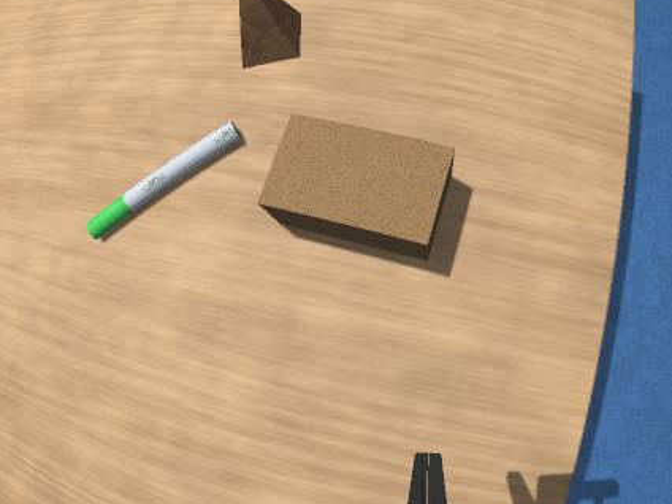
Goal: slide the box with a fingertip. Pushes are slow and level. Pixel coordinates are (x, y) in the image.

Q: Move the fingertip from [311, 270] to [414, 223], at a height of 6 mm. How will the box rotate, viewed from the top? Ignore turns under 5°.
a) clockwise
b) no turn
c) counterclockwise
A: c
